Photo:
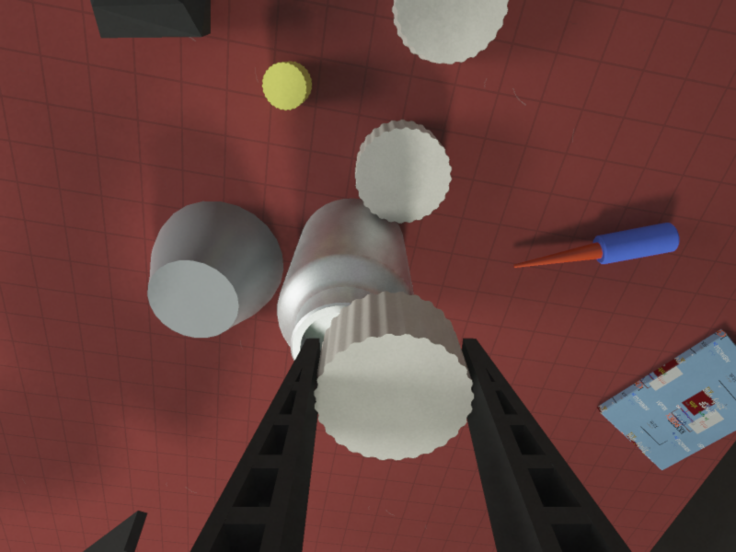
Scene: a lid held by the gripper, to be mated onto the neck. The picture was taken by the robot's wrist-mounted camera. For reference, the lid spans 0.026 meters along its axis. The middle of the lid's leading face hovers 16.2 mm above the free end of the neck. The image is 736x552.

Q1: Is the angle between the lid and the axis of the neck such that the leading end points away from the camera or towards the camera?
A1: Away

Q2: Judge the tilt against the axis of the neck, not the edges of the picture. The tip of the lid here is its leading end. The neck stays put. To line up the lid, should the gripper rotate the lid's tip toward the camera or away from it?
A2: Rotate the tip 2° toward the camera.

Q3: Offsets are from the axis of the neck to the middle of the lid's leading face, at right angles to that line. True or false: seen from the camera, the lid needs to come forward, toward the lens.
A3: False

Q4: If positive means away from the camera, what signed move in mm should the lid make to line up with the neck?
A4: +11.7 mm

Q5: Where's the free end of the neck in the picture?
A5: [344, 350]

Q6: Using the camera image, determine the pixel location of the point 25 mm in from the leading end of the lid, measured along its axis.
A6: [393, 399]

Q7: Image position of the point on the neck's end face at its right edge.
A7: [396, 350]

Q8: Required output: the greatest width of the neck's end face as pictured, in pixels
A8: 104 px

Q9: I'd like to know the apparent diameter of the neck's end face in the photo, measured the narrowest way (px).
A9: 84 px

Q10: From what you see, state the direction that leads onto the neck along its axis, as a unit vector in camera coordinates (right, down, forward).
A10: [0.00, -0.46, 0.89]

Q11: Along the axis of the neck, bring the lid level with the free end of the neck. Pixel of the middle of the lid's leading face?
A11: [388, 325]

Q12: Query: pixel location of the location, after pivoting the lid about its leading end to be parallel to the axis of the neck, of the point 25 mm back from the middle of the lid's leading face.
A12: [393, 402]
